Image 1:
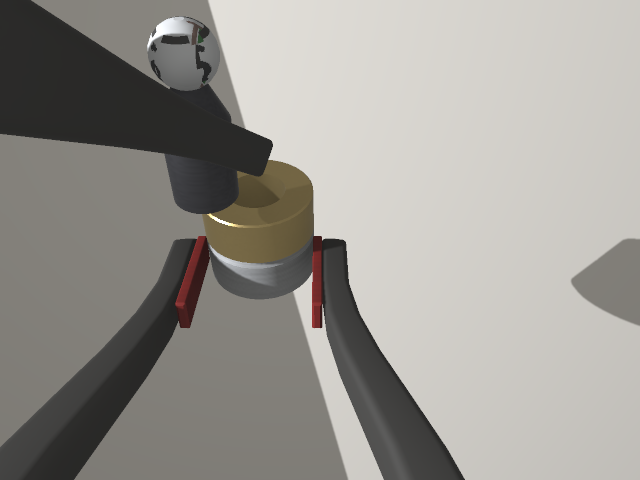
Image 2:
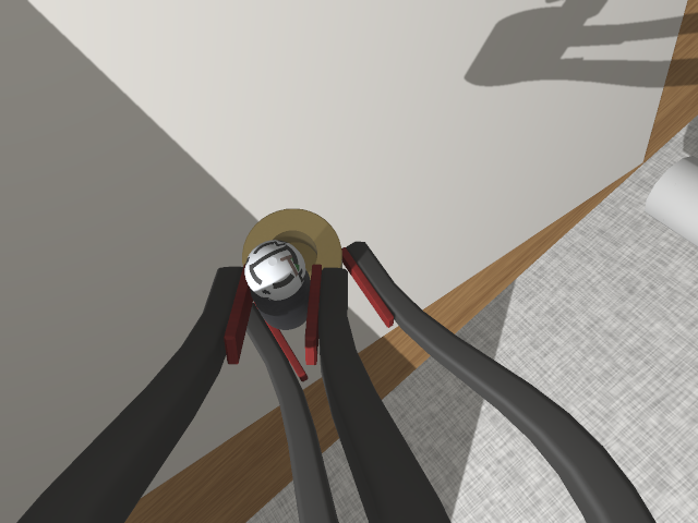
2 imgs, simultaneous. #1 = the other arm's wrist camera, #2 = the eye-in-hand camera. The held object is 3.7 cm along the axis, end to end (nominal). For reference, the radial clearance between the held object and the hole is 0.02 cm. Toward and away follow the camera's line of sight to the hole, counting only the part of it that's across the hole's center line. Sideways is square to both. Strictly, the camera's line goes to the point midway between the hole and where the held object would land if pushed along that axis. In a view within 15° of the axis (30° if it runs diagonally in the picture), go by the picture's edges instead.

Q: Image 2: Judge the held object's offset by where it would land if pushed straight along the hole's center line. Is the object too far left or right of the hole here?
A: left
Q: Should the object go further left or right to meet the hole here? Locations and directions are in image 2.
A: right
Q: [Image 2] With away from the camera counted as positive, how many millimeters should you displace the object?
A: 14.6 mm
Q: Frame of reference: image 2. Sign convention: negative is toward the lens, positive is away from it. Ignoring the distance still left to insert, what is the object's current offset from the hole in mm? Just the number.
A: -14.6
